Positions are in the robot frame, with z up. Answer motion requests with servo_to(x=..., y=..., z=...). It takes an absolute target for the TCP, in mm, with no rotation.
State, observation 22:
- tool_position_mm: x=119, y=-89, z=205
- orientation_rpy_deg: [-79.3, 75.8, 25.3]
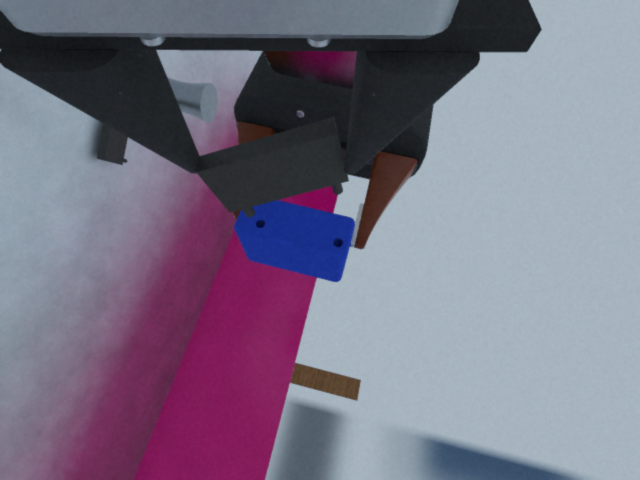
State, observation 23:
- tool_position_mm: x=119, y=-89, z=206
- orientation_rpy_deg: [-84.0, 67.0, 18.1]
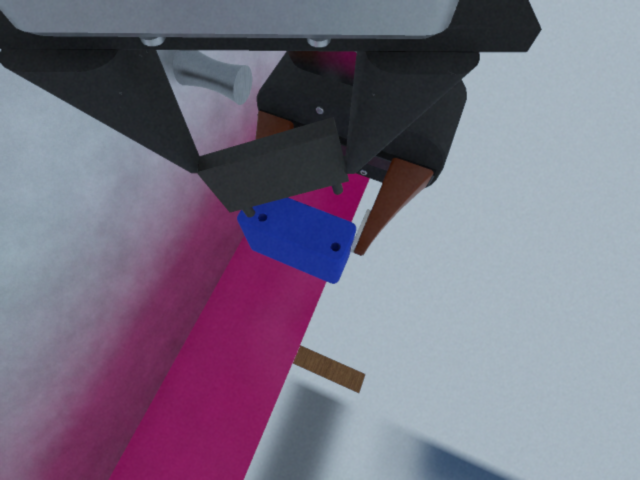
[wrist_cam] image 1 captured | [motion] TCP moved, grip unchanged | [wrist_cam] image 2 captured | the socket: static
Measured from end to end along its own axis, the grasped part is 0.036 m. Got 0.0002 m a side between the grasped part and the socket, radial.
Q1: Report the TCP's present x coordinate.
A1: 119 mm

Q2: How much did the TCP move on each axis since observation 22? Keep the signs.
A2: x=0, y=0, z=1

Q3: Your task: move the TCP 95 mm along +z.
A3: servo_to(x=119, y=-89, z=301)
